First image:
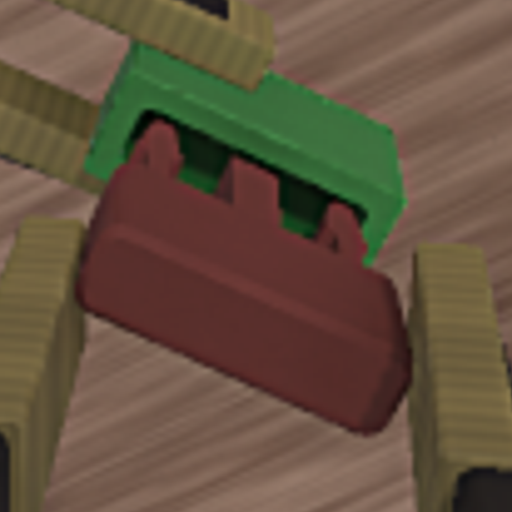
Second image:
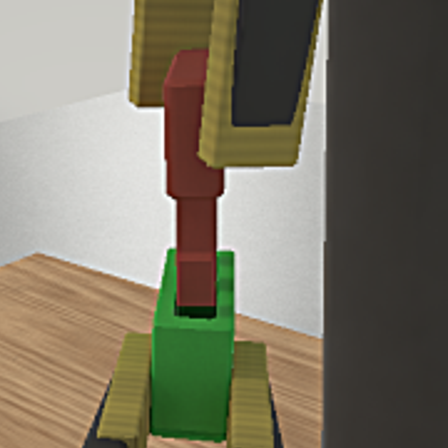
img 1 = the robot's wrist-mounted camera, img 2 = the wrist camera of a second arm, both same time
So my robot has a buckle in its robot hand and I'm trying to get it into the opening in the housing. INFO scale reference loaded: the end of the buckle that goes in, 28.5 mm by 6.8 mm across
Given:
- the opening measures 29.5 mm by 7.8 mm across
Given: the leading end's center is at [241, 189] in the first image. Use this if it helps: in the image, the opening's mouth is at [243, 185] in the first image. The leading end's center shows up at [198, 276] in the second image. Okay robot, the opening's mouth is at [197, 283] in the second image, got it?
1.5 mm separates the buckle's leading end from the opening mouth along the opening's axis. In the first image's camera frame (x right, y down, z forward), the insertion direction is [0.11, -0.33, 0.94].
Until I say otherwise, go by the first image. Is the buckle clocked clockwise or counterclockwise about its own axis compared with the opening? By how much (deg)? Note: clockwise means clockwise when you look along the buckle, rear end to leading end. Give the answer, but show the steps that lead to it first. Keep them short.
Across its leading end, its midline runs from [142, 144] to [341, 234]
Matched to the opening, that would run from [142, 143] to [340, 235]
So it's rolled about 0°
So: 0°
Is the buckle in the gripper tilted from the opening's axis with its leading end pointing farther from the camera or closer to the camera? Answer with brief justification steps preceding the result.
If it were straight, the buckle would be seen about 22° from end-on
It's seen about 20° from end-on
Its rear end leans 22 - 20 = 2° closer to the camera, so its leading end points farther from the camera
So: Farther
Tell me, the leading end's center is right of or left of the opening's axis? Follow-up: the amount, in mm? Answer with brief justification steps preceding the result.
Leading end at [241, 189], opening at [243, 185]
Gap along the axis ≈ 1.5 mm
Pushed straight in, it lands at [242, 184]
Its miss has a component of 1.4 px left
Scale that way ≈ 8.54 px/mm
Offset = 1.4 / 8.54 = 0.2 mm
So: Left, 0.2 mm
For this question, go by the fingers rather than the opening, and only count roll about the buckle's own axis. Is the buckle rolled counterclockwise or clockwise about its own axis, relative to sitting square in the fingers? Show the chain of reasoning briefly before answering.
Across its leading end, its midline runs from [142, 144] to [341, 234]
Square in the fingers, that would run from [132, 184] to [352, 194]
So it's rolled about 23° clockwise
So: Clockwise
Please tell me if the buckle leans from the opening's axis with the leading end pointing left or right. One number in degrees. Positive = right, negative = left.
-1
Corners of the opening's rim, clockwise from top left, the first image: [144, 104], [371, 210], [341, 264], [116, 159]
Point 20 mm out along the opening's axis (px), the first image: [239, 256]
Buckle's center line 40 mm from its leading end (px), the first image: [244, 333]
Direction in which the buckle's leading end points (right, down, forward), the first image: [0.09, -0.29, 0.95]
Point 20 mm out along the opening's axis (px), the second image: [203, 184]
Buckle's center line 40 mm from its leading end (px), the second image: [197, 65]
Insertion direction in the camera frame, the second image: [0.00, 0.92, 0.40]
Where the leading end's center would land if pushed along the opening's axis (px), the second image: [198, 283]
